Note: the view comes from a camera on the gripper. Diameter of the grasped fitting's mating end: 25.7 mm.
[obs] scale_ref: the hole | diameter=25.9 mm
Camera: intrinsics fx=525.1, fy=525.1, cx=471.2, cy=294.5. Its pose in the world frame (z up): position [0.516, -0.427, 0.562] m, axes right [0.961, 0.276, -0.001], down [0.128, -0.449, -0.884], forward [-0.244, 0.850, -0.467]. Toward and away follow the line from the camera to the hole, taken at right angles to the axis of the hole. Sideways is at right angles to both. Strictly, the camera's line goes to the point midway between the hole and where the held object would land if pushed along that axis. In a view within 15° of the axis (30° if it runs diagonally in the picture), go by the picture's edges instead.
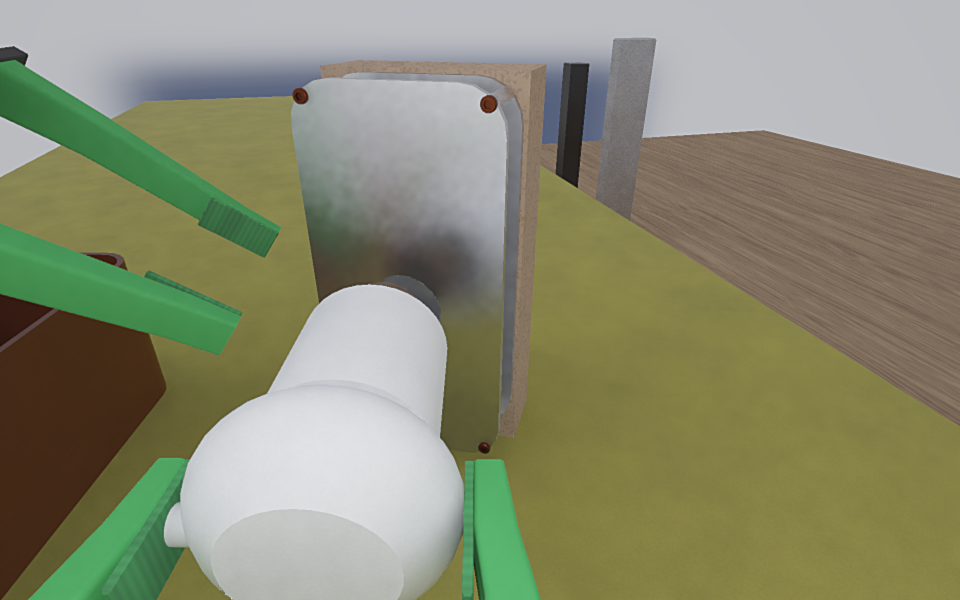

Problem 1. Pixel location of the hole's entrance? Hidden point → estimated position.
(405, 309)

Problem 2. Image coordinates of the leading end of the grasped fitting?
(386, 313)

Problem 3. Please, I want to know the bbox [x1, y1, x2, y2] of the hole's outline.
[374, 277, 438, 339]

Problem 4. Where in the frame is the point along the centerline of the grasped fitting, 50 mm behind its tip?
(357, 409)

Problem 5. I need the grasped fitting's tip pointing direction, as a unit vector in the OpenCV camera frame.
[0.01, -0.47, 0.88]

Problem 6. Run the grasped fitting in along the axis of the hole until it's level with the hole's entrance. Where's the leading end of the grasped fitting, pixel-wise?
(401, 296)

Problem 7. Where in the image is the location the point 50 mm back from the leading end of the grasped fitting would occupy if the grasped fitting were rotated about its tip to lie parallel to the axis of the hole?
(305, 403)

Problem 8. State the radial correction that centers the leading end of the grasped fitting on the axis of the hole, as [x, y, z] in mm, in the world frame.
[1.4, 0.0, -5.1]

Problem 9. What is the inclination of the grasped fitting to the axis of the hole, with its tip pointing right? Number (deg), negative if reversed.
-13

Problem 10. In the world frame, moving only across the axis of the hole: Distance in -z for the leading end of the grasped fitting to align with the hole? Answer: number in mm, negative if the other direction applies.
+5.1

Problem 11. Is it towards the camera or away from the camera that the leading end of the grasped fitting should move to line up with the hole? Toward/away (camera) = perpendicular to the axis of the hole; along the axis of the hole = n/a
Away

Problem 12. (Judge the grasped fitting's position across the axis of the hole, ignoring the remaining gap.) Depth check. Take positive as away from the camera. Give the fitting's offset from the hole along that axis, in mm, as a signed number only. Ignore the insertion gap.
-3.2

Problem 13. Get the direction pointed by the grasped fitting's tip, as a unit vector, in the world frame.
[-0.27, 0.96, 0.01]

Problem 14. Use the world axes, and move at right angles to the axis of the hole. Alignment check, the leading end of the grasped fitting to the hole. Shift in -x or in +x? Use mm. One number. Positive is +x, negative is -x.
+1.4
